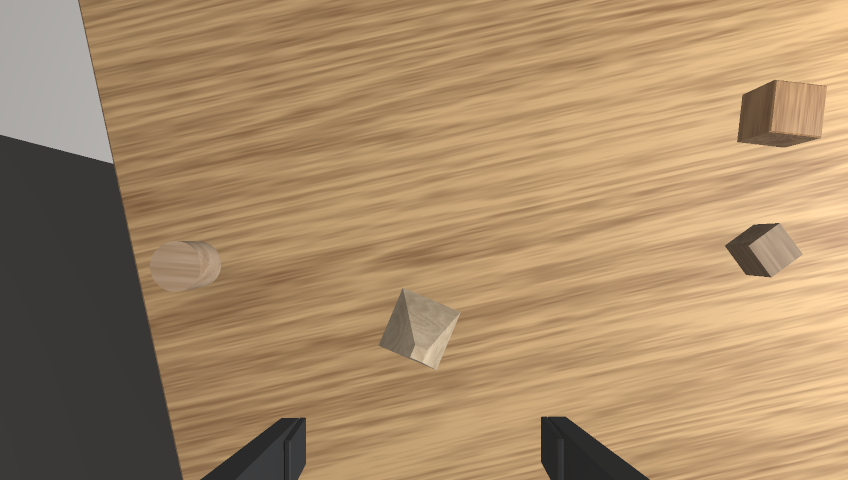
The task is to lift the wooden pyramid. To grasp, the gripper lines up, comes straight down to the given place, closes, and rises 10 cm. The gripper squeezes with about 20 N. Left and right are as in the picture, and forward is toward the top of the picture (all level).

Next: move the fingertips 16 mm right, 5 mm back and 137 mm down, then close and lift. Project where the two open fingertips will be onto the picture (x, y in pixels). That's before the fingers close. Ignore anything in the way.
[385, 359] and [512, 358]

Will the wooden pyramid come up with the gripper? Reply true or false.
true

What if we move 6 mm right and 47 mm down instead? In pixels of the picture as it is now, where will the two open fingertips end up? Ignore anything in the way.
[347, 396] and [529, 395]

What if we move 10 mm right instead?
[335, 440] and [569, 439]
